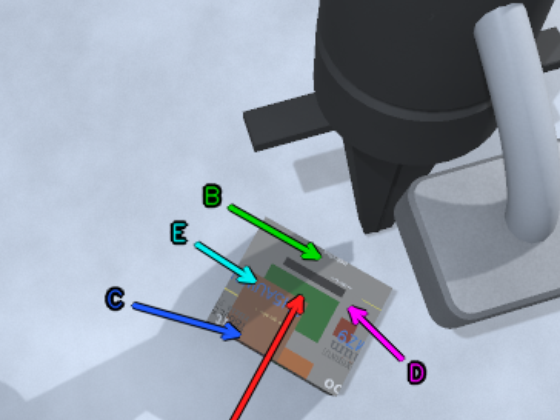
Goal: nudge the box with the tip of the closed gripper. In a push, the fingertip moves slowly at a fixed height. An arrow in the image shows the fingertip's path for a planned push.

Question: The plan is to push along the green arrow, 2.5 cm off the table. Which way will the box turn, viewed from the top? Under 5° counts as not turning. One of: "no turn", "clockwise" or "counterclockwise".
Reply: clockwise
